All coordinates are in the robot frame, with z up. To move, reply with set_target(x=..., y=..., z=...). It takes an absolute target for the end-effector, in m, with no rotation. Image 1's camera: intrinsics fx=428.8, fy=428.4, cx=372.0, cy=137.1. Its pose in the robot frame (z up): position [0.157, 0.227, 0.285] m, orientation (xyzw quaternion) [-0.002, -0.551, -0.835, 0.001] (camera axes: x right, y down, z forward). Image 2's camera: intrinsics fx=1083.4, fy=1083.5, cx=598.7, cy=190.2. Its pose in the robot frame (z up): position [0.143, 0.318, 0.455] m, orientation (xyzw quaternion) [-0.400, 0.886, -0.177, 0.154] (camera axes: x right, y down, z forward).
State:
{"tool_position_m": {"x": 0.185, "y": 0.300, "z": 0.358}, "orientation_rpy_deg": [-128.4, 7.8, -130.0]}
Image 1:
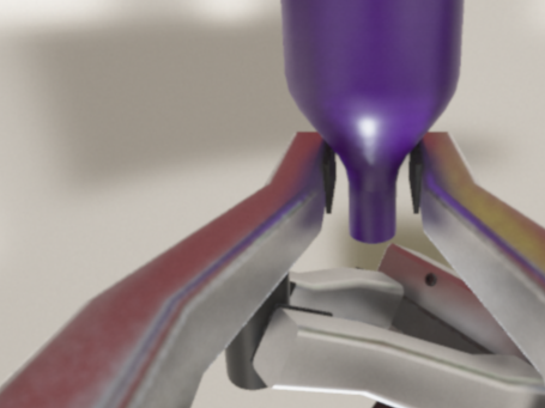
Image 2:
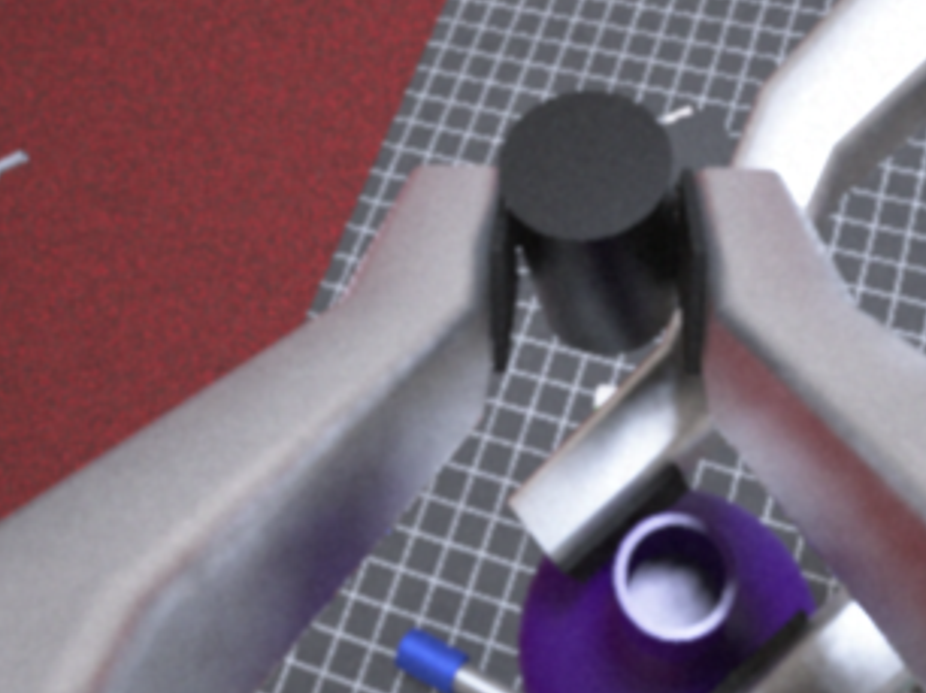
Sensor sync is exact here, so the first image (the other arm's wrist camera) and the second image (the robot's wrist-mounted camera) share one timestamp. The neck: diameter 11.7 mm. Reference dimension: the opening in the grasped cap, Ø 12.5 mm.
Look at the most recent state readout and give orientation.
[-128.4, 7.8, -130.0]
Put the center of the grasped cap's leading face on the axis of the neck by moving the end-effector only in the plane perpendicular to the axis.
set_target(x=0.159, y=0.313, z=0.360)
